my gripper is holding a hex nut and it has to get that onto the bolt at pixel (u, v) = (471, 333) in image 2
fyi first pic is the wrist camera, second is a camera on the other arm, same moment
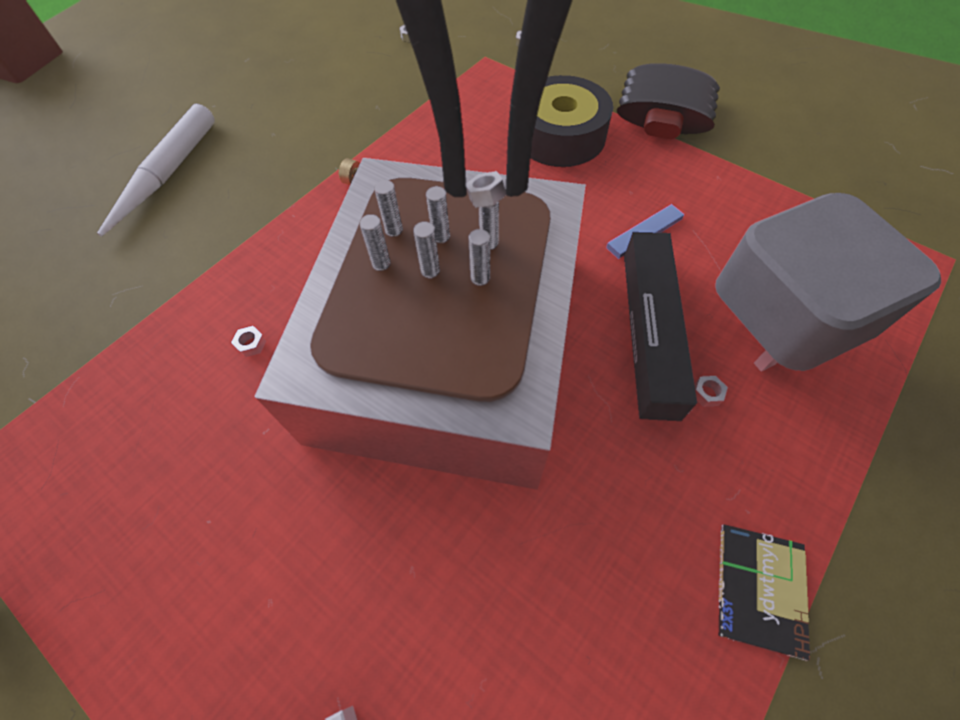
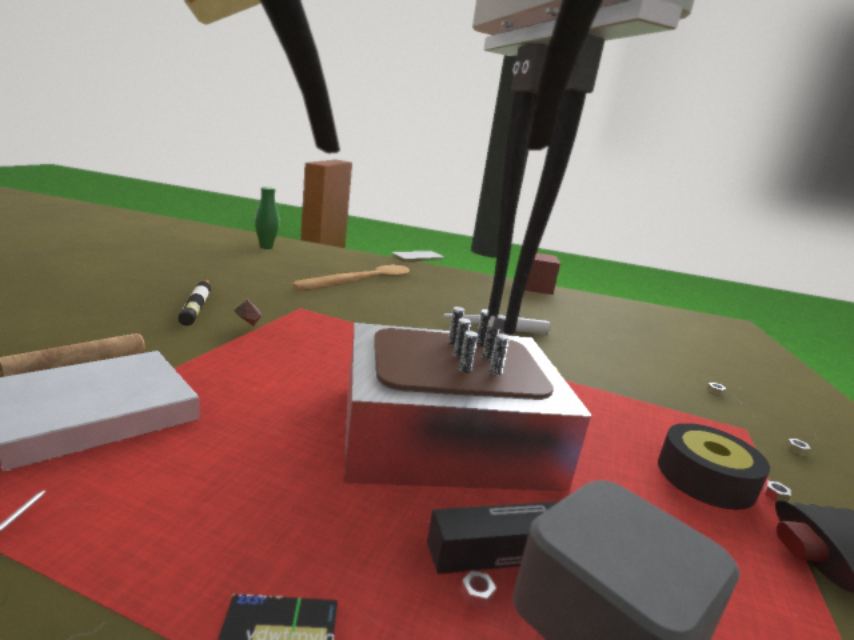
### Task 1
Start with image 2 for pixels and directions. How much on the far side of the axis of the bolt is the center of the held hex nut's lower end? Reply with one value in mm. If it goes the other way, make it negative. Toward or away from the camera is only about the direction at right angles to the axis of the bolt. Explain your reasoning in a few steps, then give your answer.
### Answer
Image 2: lower end at [499, 330], bolt at [471, 333]
Image 1: lower end at [488, 197], bolt at [479, 236]
Let g be the gap along the axis, d the offset away from image 2's camera, and s the offset to the right in image 2
s ≈ 11.9 mm
In image 2 it looks 3.6 mm out along the axis: 0.93 g + 0.36 d - 0.01 s = 3.6
In image 1 it looks 2.8 mm across the axis (right is positive): -0.87 d + 0.49 s = 2.8
Solving: g = 2.7 mm, d = 3.5 mm
=> 3.5
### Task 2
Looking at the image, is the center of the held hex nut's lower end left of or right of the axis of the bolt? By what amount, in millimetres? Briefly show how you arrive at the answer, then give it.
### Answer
Lower end at [499, 330], bolt at [471, 333]
Gap along the axis ≈ 2.7 mm
Pushed straight on, it lands at [498, 335]
Its miss has a component of 26.9 px right
Scale that way ≈ 2.26 px/mm
Offset = 26.9 / 2.26 = 11.9 mm
=> 11.9 mm right
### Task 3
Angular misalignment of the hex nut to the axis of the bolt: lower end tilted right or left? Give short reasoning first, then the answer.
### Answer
Lower end at [499, 330]
10 mm back along its center line: [506, 308]
If it were straight, that would be at [503, 309]
The difference has a component of 2.3 px right
At about 2.29 px/mm, that's 2.3 / 2.29 = 1.0 mm
Its rear end leans asin(1.0 / 10) = 6° that way, so its lower end points left
=> left
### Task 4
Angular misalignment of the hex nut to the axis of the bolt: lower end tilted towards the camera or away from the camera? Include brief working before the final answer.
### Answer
Lower end at [499, 330]
10 mm back along its center line: [506, 308]
If it were straight, that would be at [503, 309]
The difference has a component of 2.3 px away from the camera
At about 0.69 px/mm, that's 2.3 / 0.69 = 3.3 mm
Its rear end leans asin(3.3 / 10) = 19° that way, so its lower end points towards the camera
=> towards
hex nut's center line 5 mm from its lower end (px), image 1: [483, 182]
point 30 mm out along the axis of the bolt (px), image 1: [477, 144]
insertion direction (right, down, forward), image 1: [0.02, 0.49, 0.87]
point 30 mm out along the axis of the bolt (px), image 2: [483, 268]
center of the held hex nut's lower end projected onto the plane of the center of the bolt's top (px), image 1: [488, 205]
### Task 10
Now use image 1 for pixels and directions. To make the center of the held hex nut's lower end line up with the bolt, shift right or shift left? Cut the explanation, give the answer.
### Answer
left
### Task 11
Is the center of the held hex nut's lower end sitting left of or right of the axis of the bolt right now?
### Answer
right
